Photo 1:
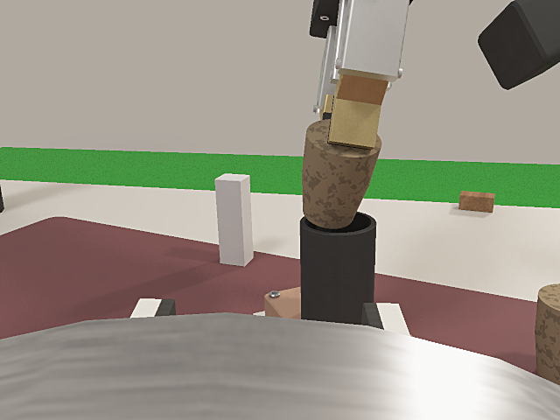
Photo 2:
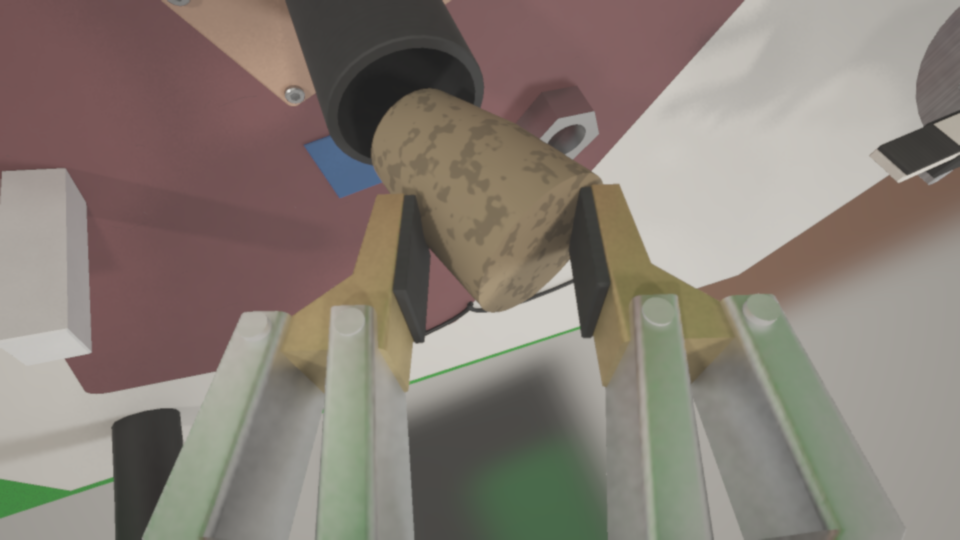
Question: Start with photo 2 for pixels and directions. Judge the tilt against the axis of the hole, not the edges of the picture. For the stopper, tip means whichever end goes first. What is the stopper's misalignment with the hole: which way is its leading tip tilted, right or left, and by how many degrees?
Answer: Left, 20 degrees

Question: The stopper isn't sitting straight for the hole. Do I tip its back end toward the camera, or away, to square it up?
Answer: Away

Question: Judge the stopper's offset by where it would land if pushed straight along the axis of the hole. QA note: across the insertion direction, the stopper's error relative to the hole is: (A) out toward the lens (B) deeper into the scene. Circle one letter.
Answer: B
